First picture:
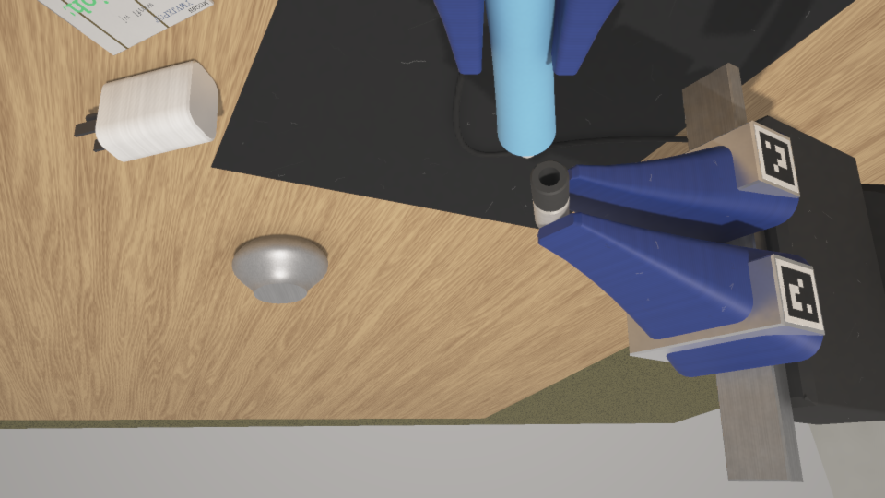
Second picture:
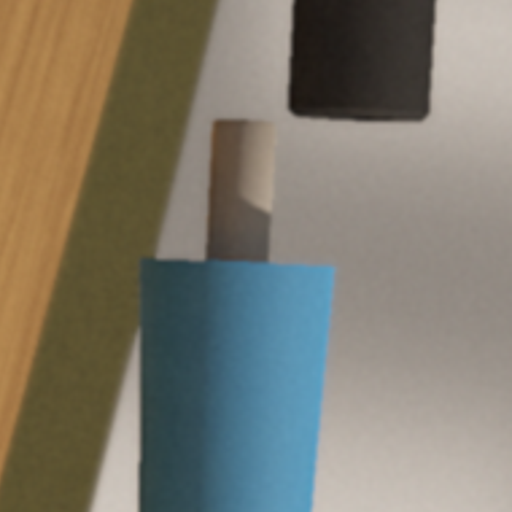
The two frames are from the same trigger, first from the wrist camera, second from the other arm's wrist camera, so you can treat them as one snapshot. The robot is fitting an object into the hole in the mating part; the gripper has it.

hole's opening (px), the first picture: [549, 176]
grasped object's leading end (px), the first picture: [527, 150]
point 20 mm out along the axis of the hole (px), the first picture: [546, 128]
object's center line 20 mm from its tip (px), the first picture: [524, 98]
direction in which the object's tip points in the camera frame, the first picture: [0.14, 0.34, 0.93]
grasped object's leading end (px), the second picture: [244, 121]
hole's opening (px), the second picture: [357, 119]
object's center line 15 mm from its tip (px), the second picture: [231, 372]
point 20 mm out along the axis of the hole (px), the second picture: [338, 464]
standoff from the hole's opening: 0.2 mm
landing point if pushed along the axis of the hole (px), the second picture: [244, 117]
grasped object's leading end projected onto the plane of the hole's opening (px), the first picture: [527, 150]

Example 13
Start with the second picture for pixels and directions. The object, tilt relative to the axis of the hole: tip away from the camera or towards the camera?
away

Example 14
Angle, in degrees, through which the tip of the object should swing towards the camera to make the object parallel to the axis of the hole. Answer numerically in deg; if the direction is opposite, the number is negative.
+2

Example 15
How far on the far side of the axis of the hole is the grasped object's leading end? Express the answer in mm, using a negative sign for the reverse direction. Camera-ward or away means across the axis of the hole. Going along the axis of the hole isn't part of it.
+4.2

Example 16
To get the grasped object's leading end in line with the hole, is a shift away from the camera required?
no

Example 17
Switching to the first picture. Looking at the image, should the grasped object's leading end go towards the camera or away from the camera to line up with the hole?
towards
